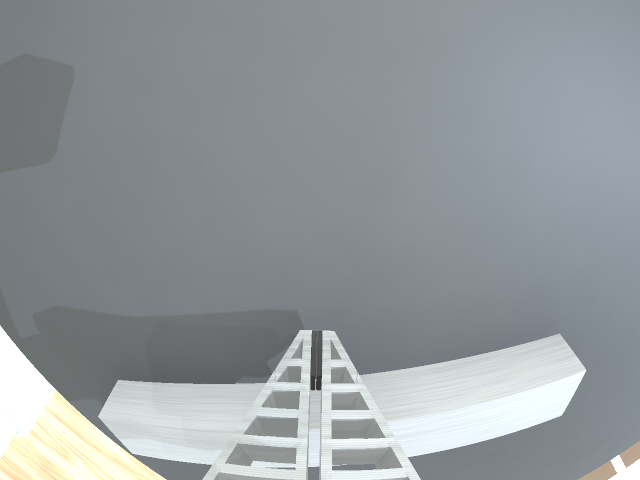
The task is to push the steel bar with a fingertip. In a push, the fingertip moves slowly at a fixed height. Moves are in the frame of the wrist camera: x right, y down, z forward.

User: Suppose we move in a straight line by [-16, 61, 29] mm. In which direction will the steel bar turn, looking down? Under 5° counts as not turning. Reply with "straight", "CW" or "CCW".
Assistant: CCW

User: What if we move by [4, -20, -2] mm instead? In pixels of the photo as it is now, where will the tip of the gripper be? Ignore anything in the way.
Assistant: [328, 283]
